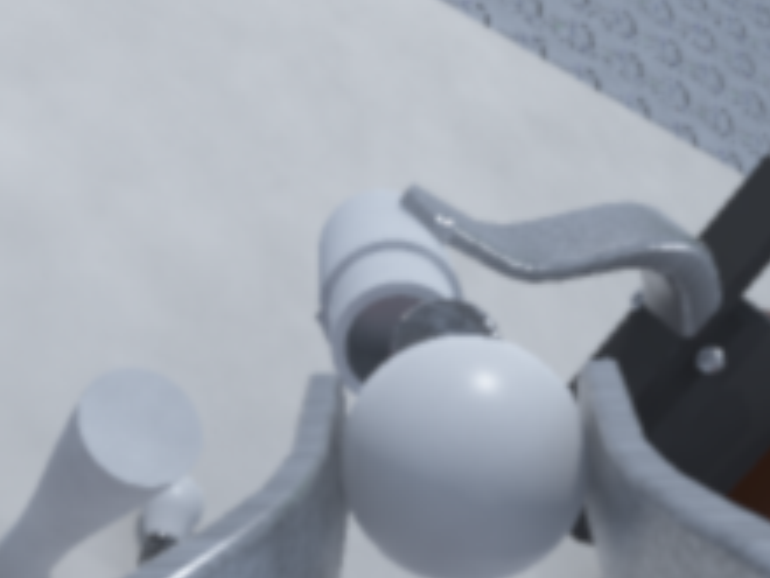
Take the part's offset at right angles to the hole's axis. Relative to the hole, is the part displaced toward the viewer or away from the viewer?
Toward the viewer
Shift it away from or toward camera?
Away
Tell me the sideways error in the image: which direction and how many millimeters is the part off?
Right, 5.7 mm
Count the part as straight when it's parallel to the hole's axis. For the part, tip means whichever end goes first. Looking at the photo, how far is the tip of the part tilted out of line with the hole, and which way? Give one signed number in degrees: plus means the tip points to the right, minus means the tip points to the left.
3.1°
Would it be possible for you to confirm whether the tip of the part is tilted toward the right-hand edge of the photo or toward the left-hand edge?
It is tilted toward the right-hand edge.
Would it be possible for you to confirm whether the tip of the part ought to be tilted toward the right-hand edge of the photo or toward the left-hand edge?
It ought to be tilted toward the left-hand edge.
